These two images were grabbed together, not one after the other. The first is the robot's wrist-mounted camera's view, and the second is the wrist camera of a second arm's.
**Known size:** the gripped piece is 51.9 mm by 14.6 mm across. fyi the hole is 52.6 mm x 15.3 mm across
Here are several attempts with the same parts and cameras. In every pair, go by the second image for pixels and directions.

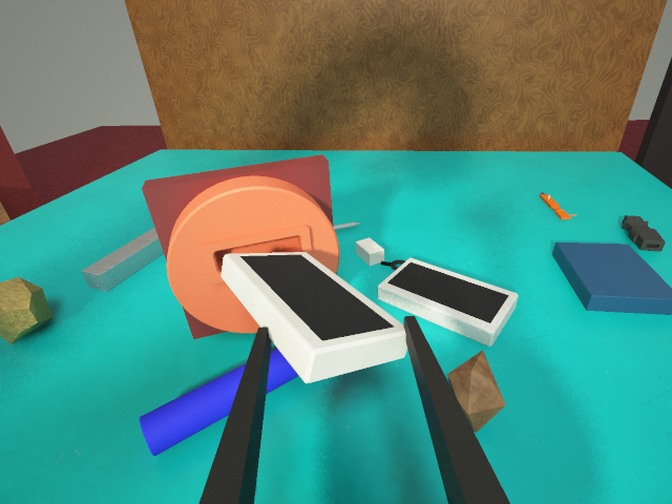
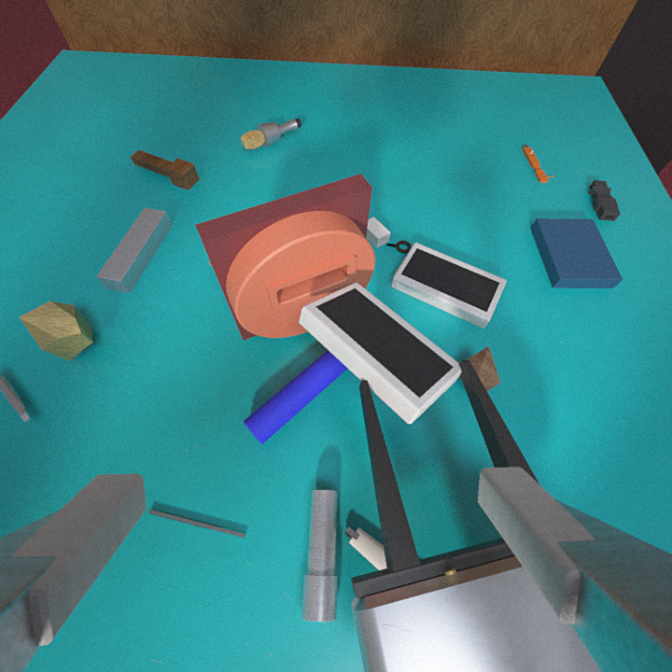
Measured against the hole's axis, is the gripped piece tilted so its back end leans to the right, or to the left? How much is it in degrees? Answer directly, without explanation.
Right, 17°
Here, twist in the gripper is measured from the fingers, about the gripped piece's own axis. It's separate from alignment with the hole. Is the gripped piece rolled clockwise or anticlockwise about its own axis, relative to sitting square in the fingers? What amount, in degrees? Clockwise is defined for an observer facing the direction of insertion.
Clockwise, 18°
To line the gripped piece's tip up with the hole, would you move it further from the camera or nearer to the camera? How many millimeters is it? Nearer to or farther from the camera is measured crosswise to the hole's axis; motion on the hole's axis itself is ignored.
Further, 4.0 mm
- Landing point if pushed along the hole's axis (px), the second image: (316, 280)

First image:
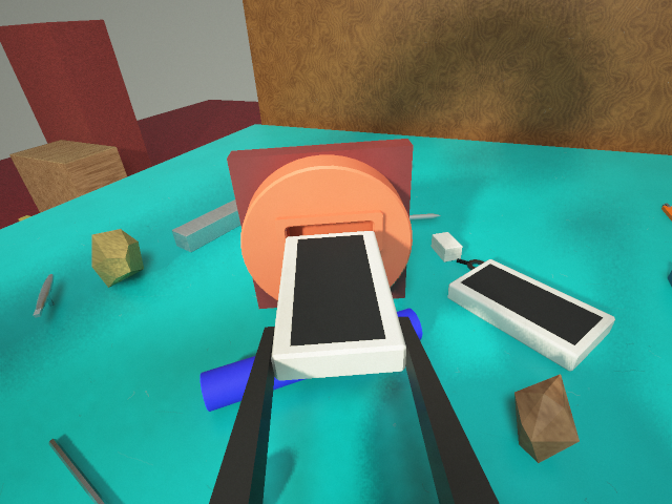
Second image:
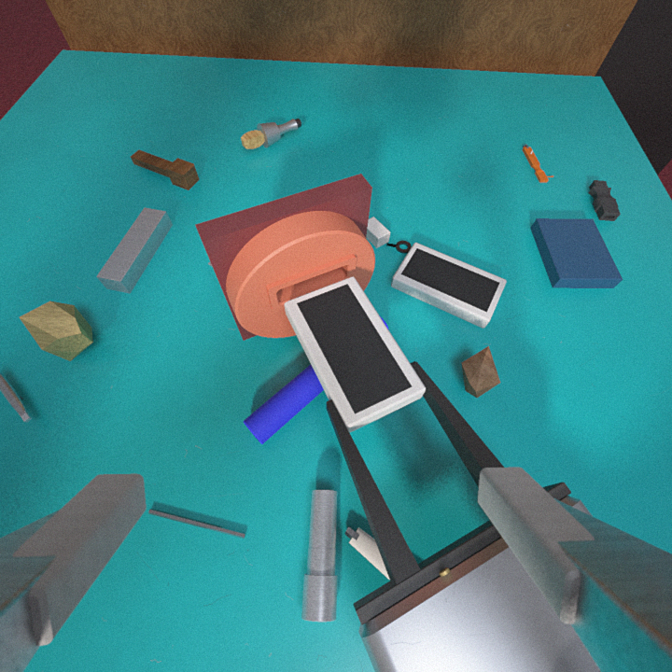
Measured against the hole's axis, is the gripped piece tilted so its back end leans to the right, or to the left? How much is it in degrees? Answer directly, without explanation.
0°
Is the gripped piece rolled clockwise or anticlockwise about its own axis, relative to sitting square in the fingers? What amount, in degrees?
0°
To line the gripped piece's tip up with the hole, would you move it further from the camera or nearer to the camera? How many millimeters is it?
0.0 mm
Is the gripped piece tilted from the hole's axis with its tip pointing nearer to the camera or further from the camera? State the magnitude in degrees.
0°
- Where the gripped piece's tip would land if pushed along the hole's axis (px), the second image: (314, 285)

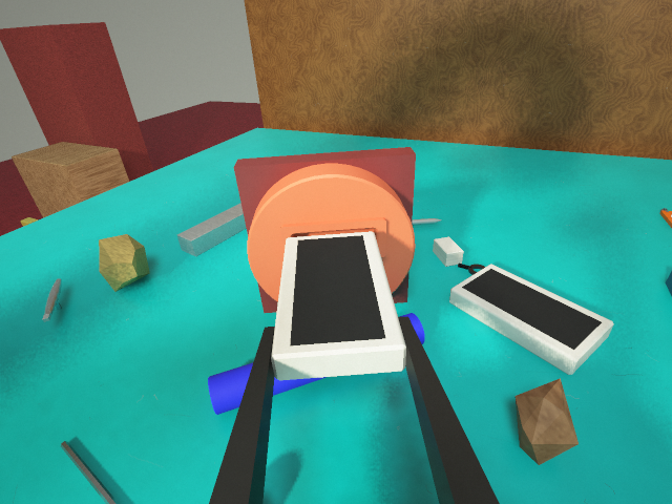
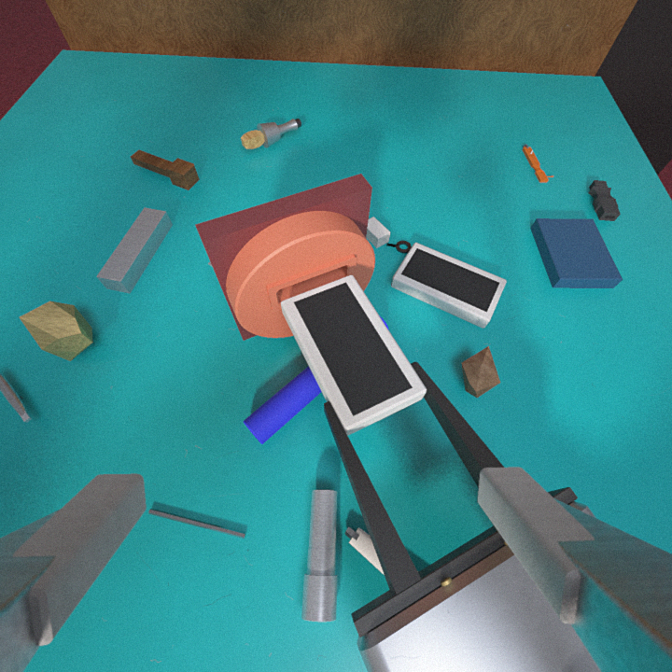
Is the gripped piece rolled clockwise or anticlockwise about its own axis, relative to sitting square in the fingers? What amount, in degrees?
0°
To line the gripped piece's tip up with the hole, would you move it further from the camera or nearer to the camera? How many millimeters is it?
Further, 6.1 mm
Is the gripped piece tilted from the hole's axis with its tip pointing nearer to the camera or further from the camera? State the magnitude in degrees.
0°
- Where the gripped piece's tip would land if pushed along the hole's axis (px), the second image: (310, 281)

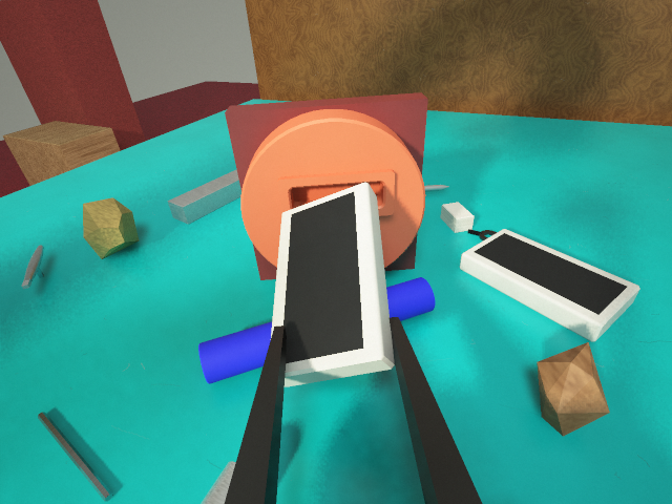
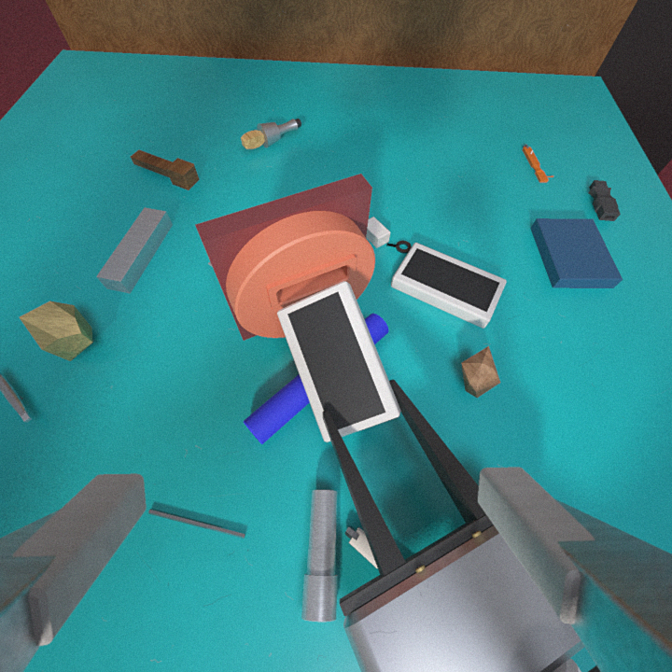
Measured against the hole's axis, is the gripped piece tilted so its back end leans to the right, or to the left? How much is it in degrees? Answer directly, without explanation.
Left, 8°
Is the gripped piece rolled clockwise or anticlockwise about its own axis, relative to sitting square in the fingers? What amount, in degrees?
Anticlockwise, 25°
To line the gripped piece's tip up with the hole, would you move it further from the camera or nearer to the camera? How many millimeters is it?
Further, 2.9 mm
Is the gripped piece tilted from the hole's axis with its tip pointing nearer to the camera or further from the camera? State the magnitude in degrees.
Nearer, 19°
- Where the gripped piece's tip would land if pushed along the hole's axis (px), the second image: (306, 286)

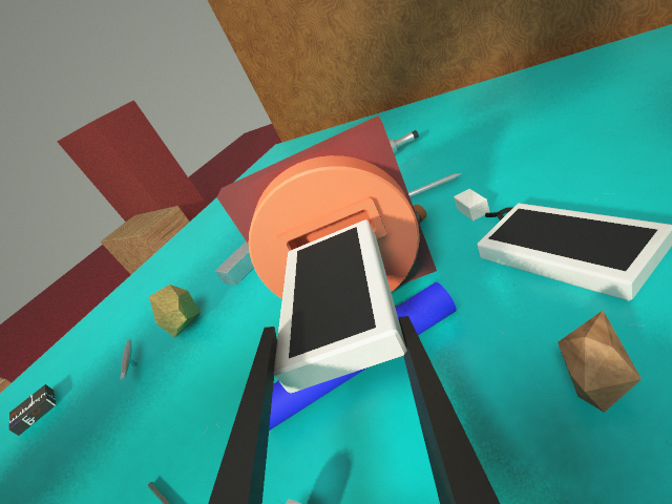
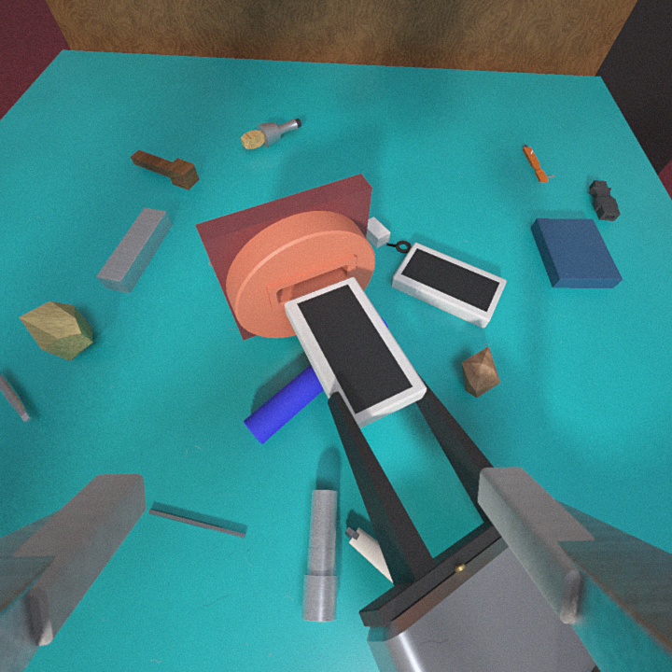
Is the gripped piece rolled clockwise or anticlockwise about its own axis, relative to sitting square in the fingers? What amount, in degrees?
Anticlockwise, 21°
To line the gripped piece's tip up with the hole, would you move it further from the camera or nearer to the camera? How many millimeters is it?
Further, 0.2 mm
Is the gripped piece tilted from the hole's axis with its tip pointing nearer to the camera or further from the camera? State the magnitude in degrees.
Further, 1°
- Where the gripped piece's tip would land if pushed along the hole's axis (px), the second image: (314, 284)

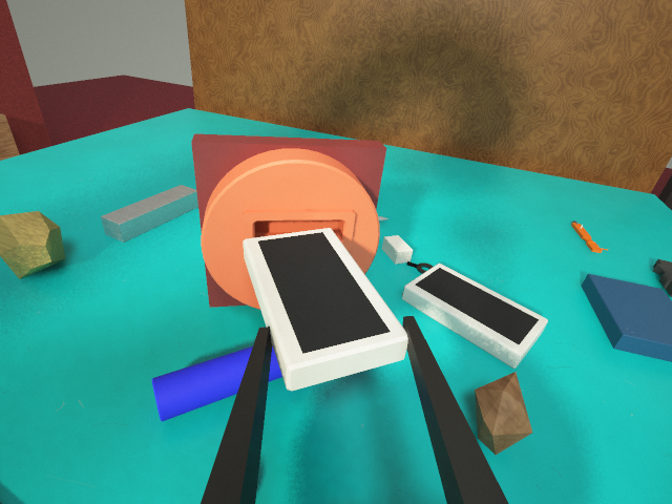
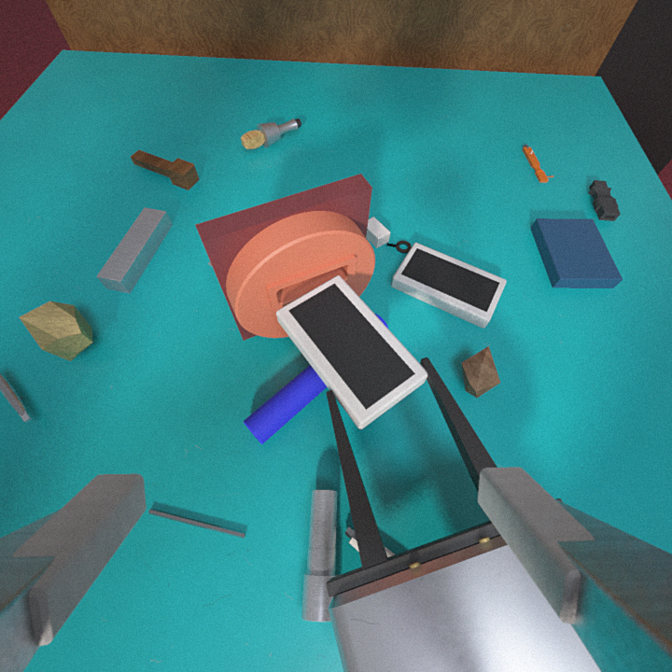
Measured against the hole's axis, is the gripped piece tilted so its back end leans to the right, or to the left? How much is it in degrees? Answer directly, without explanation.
Right, 9°
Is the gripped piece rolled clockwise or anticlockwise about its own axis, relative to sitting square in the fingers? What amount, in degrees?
Clockwise, 8°
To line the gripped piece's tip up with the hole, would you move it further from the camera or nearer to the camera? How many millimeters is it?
Nearer, 0.7 mm
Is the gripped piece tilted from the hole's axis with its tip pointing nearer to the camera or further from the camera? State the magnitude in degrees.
Nearer, 3°
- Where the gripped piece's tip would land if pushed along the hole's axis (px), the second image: (304, 291)
